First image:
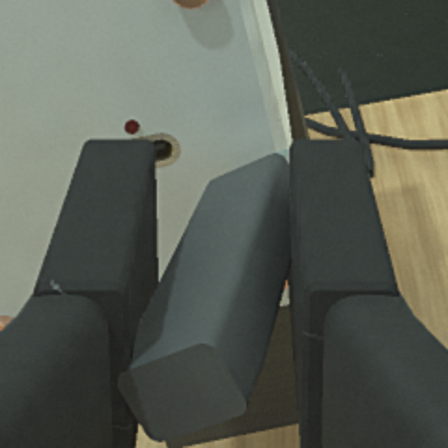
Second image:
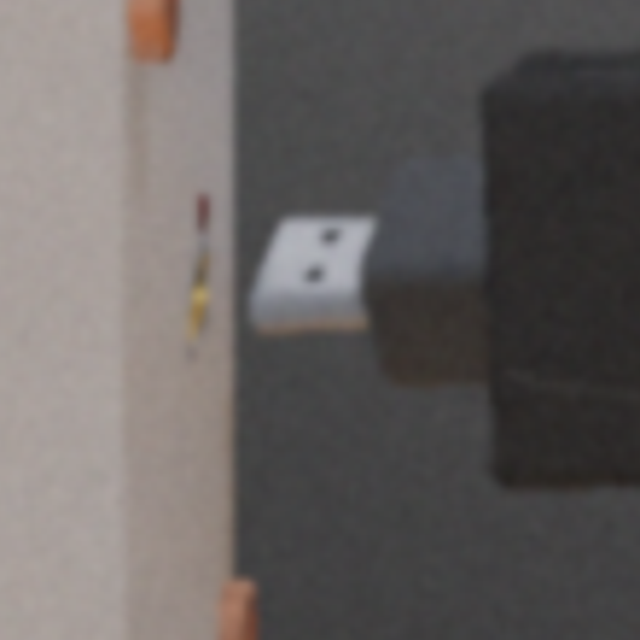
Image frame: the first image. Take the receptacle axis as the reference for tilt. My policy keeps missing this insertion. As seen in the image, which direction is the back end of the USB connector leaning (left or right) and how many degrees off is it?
Left, 14 degrees
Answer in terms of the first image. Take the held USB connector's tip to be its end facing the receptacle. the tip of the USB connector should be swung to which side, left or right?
left
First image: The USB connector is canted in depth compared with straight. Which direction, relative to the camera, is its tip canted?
Away from the camera
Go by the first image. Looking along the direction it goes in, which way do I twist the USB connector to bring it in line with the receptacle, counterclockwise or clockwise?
Twist it 18° clockwise.
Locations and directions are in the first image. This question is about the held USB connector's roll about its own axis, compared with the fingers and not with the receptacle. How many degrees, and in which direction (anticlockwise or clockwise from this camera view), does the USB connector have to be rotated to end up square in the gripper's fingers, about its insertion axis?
30°, clockwise
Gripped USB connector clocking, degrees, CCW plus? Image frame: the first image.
+30°
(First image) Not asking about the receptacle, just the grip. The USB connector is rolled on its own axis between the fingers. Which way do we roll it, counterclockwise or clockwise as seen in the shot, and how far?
Clockwise, 30°
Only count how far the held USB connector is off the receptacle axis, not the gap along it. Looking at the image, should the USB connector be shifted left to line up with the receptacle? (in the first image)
Yes
